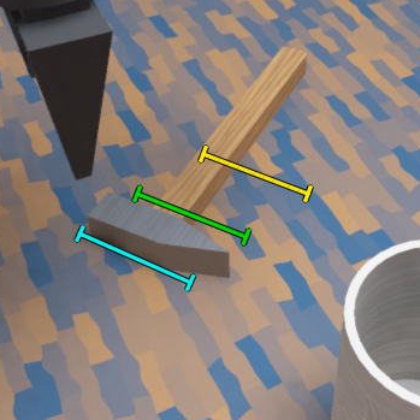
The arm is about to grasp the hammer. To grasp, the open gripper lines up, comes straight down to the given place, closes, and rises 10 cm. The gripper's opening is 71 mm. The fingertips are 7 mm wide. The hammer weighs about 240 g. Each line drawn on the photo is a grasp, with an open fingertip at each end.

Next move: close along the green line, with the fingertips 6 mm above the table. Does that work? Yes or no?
Yes
